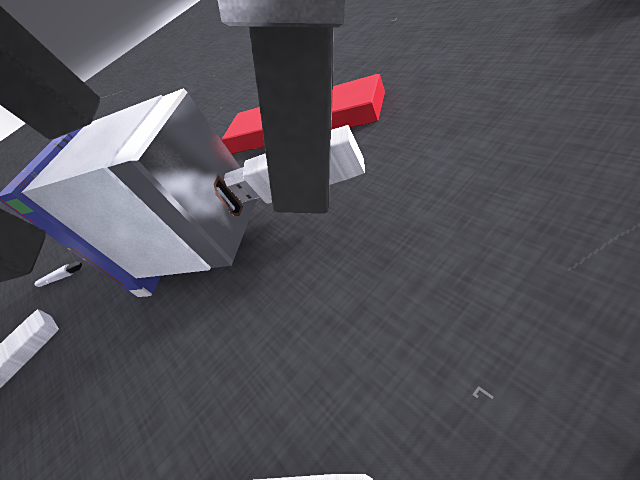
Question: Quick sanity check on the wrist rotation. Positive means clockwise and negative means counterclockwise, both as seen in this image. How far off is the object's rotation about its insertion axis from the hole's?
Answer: -9°

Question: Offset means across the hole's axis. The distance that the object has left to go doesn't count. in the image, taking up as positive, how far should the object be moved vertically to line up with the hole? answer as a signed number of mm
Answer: -2 mm

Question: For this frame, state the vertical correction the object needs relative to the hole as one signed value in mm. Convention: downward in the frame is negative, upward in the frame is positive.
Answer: -2 mm

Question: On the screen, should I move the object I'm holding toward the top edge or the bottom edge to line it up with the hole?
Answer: bottom

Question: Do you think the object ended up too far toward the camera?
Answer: No

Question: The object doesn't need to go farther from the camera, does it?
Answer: No, it doesn't.

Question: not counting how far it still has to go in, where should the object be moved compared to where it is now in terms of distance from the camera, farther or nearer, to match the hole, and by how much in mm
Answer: nearer, 3 mm

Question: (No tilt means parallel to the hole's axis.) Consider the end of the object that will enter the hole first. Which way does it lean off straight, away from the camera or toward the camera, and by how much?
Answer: Toward the camera, 6°

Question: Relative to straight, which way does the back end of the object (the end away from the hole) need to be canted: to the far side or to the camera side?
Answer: Camera side

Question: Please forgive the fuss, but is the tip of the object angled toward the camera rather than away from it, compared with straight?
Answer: Yes

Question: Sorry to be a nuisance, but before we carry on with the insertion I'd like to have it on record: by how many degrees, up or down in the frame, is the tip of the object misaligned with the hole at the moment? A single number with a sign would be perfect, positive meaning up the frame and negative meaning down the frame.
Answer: -5°

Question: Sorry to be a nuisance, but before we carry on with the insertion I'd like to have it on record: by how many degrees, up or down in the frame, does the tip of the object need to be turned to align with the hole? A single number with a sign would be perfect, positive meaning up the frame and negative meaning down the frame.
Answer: +5°

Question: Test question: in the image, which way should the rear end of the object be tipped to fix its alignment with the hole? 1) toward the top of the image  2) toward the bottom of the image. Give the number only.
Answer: 2
